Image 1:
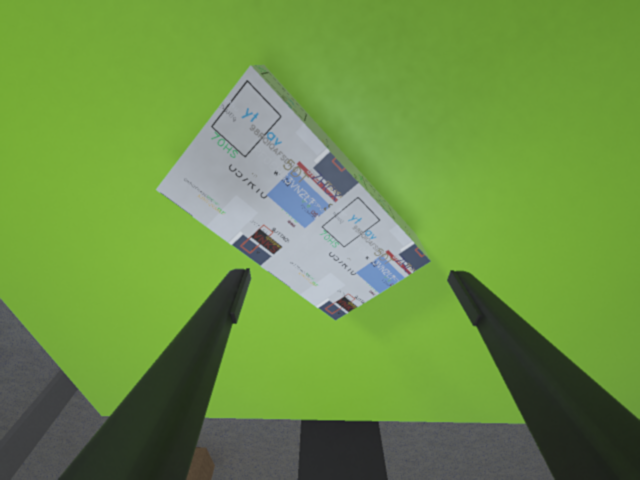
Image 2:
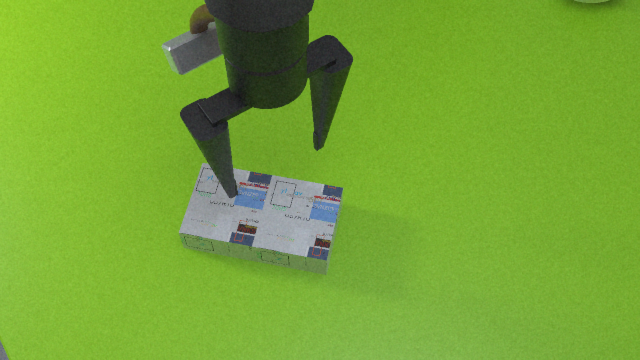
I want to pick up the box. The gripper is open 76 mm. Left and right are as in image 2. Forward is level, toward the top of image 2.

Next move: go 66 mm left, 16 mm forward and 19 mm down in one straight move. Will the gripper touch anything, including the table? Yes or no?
No
